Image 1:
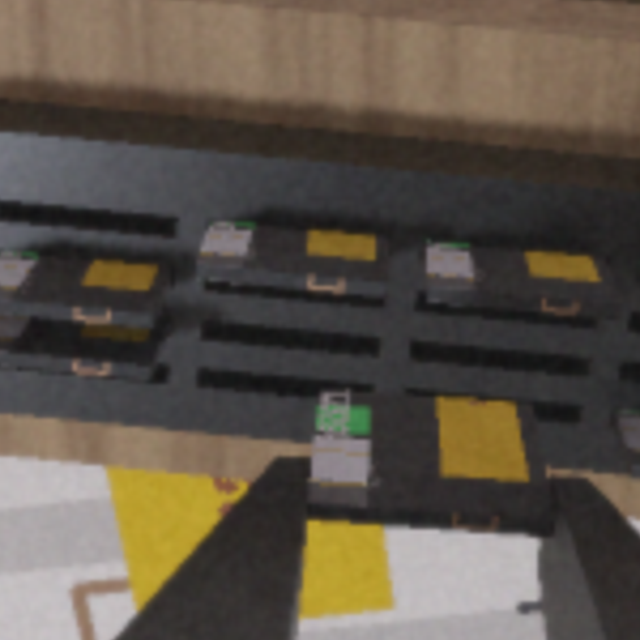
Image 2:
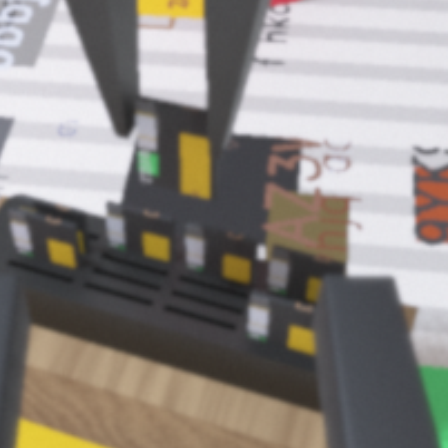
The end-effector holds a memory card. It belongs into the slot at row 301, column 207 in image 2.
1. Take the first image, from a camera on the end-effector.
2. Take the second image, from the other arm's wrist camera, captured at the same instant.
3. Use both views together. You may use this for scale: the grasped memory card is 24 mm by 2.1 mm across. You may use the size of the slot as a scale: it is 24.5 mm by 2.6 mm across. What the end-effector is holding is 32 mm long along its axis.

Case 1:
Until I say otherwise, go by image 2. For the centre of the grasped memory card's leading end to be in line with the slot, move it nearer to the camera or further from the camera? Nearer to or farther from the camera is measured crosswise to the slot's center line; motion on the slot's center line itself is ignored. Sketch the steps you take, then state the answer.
Image 2: leading end at (179, 189), slot at (207, 301)
Image 1: leading end at (424, 404), slot at (499, 359)
Let g be the gap along the axis, d the offset away from image 2's camera, and s the offset to the right in image 2
s ≈ -8.6 mm
In image 2 it looks 33.8 mm out along the axis: 0.64 g + 0.77 d + 0.02 s = 33.8
In image 1 it looks 3.4 mm out along the axis: 0.33 g - 0.94 d - 0.06 s = 3.4
Solving: g = 39.9 mm, d = 10.9 mm
Final answer: Nearer

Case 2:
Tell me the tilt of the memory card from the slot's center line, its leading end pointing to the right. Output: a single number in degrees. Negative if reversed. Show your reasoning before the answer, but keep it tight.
Leading end at (179, 189)
30 mm back along its center line: (176, 110)
If it were straight, that would be at (176, 110)
The difference has a component of 0.0 px to the left
At about 3.62 px/mm, that's 0.0 / 3.62 = 0.0 mm
Its rear end leans asin(0.0 / 30) = 0° that way
Final answer: 0
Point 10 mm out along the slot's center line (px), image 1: (504, 383)
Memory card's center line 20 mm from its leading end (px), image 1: (428, 472)
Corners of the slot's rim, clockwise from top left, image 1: (411, 341), (590, 358), (587, 376), (409, 359)
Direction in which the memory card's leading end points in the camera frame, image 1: [0.07, -0.45, 0.89]
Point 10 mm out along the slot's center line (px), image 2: (207, 281)
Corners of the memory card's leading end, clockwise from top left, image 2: (143, 178), (217, 195), (215, 200), (140, 183)
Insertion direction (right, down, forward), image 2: [0.03, 0.63, 0.78]
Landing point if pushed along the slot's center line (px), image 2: (181, 276)
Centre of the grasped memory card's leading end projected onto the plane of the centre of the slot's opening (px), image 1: (419, 300)

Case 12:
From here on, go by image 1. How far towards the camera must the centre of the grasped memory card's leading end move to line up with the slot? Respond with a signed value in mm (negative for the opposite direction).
-9.8
